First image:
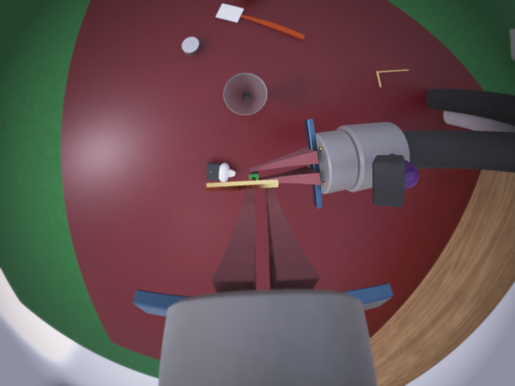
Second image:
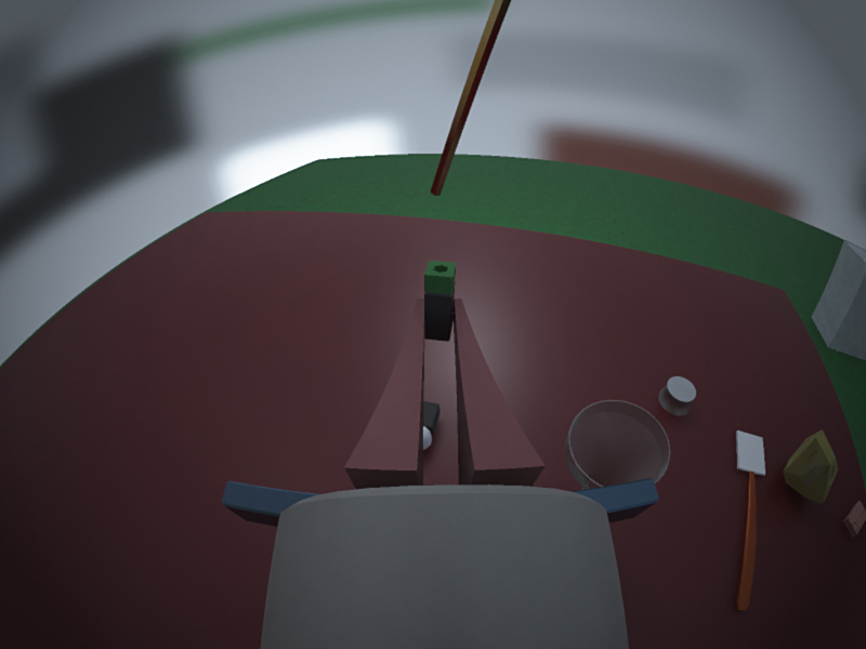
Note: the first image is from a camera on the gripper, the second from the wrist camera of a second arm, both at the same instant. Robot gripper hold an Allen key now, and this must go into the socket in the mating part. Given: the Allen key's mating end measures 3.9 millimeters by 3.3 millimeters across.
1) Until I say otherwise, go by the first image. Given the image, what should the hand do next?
Swing the Allen key's back end 19° to the left and 16° toward the bottom of the picture, pivoting on its leading end. Move the Allen key 19 mm to the right and 5 mm toward the top of the picture. Then push it straight in.
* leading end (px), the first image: (231, 189)
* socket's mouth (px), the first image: (253, 179)
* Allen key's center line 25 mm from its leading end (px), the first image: (238, 188)
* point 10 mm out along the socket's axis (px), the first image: (253, 181)
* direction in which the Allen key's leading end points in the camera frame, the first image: [-0.34, 0.01, 0.94]
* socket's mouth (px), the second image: (440, 268)
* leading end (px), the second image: (435, 192)
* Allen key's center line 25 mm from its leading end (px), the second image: (458, 125)
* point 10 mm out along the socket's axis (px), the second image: (441, 236)
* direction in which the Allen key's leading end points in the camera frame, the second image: [-0.23, 0.47, 0.85]
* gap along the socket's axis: 17 mm
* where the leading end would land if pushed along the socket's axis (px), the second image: (434, 240)
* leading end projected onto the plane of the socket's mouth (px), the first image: (233, 184)

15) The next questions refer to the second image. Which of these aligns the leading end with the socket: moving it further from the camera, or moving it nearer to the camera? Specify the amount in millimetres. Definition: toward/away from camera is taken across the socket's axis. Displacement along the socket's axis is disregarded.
19 mm nearer

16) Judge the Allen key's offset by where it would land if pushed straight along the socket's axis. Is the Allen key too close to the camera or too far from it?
Too far
